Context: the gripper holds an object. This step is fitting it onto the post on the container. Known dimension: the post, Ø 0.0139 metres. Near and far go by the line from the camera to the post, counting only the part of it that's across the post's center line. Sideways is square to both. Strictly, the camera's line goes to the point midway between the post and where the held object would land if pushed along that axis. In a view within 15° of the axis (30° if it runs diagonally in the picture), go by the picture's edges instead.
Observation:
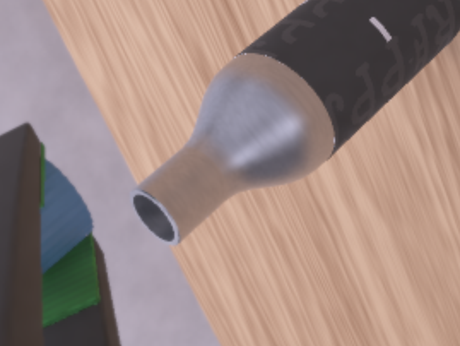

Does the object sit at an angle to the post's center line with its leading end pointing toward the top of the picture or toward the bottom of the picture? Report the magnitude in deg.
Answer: Up, 1 deg
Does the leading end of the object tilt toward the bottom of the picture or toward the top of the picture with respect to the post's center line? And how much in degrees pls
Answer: Up, 1 deg
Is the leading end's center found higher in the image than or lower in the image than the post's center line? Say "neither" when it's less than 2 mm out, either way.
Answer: Higher
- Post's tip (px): (153, 218)
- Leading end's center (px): (60, 193)
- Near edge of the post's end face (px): (165, 210)
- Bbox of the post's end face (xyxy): [128, 189, 179, 246]
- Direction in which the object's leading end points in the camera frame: [0.74, -0.55, 0.40]
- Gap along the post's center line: 11.0 mm
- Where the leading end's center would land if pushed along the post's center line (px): (100, 161)
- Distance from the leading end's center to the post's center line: 15.7 mm
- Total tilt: 2 deg
